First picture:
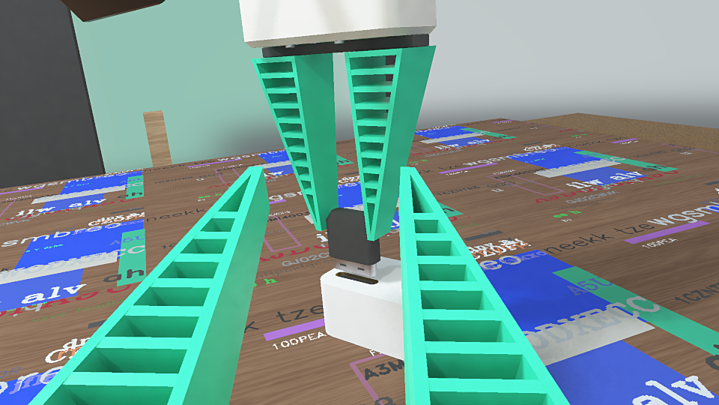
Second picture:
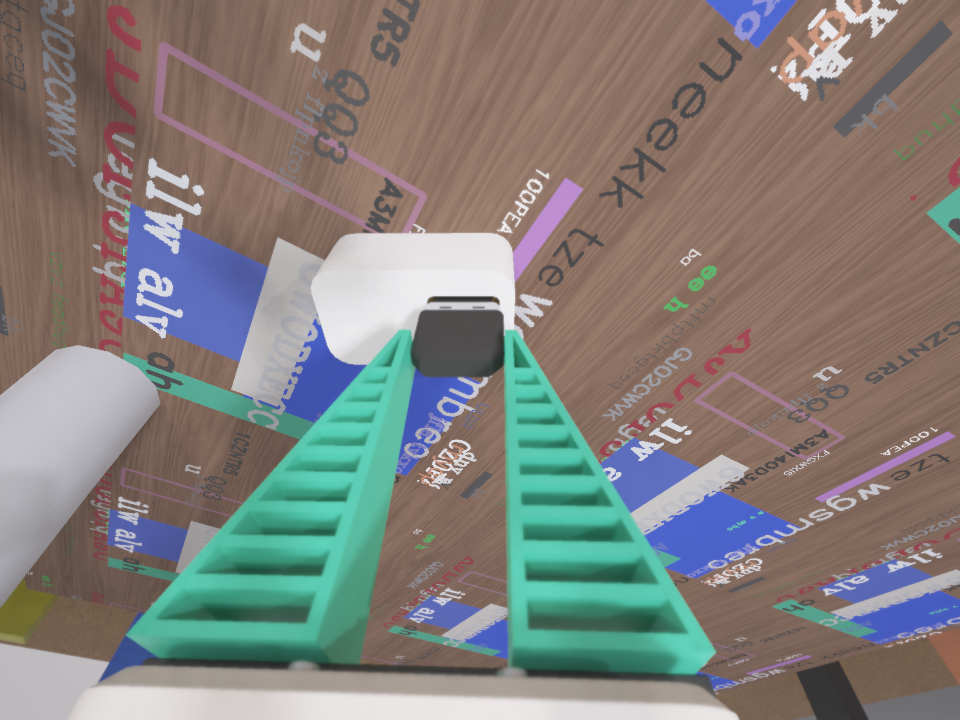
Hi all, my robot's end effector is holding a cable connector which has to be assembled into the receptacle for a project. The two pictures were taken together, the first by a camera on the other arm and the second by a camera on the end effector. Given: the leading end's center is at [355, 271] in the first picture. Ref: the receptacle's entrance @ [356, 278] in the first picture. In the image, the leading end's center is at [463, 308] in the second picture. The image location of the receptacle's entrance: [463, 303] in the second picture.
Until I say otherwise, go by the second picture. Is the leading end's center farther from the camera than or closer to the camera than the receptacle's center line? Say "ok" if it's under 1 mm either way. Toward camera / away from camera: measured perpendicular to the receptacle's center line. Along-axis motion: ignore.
ok

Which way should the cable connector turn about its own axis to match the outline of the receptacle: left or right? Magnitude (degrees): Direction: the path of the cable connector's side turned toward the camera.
0°
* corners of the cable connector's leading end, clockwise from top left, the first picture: [332, 268], [339, 264], [379, 273], [372, 278]
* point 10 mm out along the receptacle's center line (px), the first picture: [355, 263]
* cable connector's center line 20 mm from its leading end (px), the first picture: [353, 241]
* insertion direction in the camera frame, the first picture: [0.07, 0.96, 0.28]
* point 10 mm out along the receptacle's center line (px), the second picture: [462, 316]
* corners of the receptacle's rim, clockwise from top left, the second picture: [426, 296], [499, 296], [499, 310], [428, 310]
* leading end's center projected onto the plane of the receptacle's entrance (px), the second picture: [463, 302]
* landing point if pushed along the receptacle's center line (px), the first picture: [356, 278]
